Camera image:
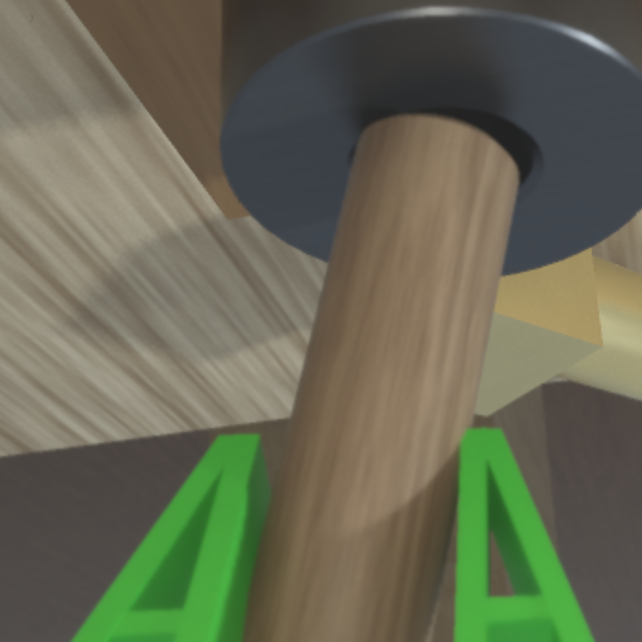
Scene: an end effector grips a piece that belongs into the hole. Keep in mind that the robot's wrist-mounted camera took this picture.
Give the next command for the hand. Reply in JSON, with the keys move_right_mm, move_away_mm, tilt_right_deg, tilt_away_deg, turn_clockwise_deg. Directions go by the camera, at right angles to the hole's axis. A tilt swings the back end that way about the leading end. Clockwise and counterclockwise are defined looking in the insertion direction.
{"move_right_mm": 0.5, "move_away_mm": 6.0, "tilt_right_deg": 14, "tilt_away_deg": -4, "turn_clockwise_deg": 0}
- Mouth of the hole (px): (446, 170)
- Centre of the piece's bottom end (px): (440, 155)
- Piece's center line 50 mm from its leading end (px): (350, 571)
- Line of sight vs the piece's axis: 59°
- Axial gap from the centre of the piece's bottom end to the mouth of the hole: 2.2 mm
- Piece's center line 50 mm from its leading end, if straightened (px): (469, 567)
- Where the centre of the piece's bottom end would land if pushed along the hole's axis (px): (439, 139)
